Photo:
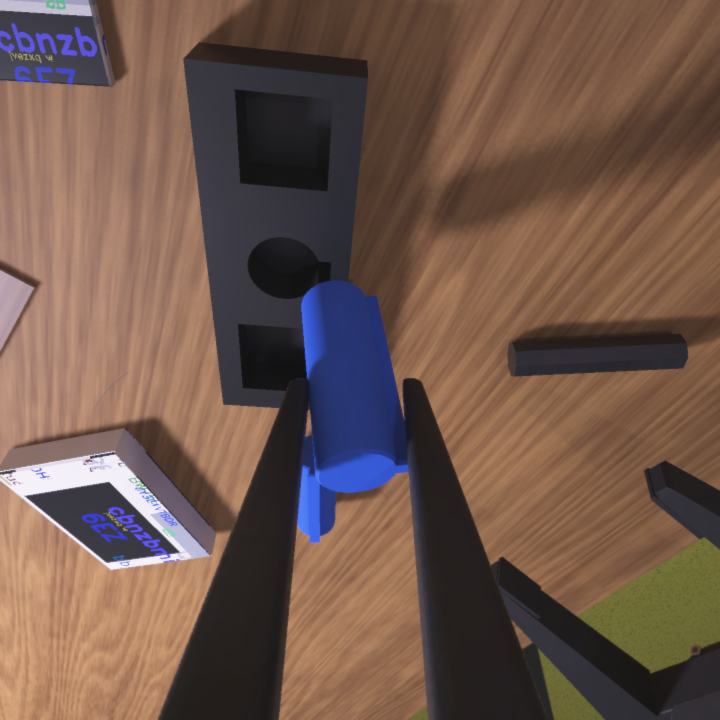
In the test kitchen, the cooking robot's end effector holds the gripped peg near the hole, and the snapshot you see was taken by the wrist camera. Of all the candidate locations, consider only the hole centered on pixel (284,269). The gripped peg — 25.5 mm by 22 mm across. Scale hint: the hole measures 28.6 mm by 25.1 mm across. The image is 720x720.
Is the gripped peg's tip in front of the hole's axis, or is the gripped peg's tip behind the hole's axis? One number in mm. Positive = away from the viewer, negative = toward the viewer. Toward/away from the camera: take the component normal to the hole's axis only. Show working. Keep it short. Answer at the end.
Tip at (333, 303), hole at (284, 269)
Gap along the axis ≈ 10.7 mm
Pushed straight in, it lands at (334, 285)
Its miss has a component of 8.9 px away from the viewer
Scale that way ≈ 2.39 px/mm
Offset = 8.9 / 2.39 = 3.7 mm
So: +3.7
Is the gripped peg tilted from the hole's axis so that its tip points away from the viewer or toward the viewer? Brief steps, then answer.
If it were straight, the gripped peg would be seen about 37° from end-on
It's seen about 43° from end-on
Its back end leans 43 - 37 = 6° away from the viewer, so its tip points toward the viewer
So: Toward
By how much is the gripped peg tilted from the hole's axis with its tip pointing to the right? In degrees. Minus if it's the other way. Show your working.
Tip at (333, 303)
50 mm back along its center line: (351, 426)
If it were straight, that would be at (327, 414)
The difference has a component of 26.6 px to the right
At about 3.63 px/mm, that's 26.6 / 3.63 = 7.3 mm
Its back end leans asin(7.3 / 50) = 8° that way, so its tip points to the left
So: -8
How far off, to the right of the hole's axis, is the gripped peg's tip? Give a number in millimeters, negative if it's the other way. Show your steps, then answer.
Tip at (333, 303), hole at (284, 269)
Gap along the axis ≈ 10.7 mm
Pushed straight in, it lands at (334, 285)
Its miss has a component of 52.4 px to the right
Scale that way ≈ 2.87 px/mm
Offset = 52.4 / 2.87 = 18.3 mm
So: +18.3
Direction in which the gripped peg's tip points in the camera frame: [-0.13, -0.75, 0.64]
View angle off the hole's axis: 34°
